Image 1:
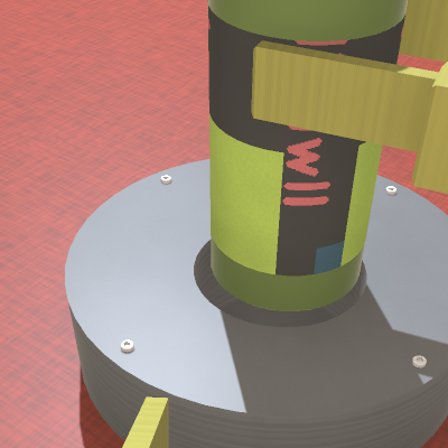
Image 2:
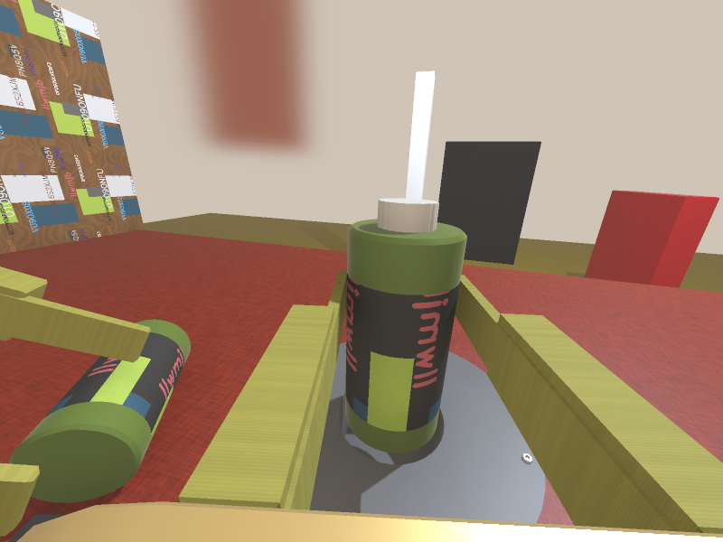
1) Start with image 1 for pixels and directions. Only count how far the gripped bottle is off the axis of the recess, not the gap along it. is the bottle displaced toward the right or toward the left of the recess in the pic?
toward the right
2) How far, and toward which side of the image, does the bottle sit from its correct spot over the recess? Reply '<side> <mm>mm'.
right 1.7mm
